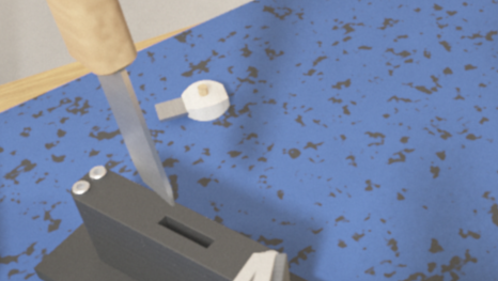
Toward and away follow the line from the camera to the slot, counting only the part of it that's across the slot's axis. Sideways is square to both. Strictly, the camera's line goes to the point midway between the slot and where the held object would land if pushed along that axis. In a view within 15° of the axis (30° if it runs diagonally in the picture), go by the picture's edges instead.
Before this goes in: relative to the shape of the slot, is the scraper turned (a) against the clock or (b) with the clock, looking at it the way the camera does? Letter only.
b
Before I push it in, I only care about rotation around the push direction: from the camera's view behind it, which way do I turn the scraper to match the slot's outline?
Counterclockwise
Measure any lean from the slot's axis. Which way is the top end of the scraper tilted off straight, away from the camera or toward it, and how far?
Away from the camera, 4 degrees
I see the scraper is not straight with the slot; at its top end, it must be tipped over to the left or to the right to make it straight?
It must be tipped to the right.
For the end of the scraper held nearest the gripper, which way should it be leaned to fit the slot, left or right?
right
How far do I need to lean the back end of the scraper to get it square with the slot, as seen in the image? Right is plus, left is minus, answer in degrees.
3°
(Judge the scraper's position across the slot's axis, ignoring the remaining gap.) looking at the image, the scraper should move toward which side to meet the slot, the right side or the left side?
the right side
